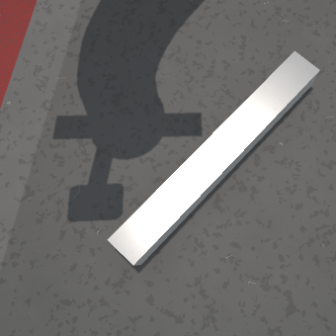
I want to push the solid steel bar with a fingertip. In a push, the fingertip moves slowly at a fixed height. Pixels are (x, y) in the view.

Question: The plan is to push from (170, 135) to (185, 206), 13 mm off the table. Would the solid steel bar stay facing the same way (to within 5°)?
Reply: No
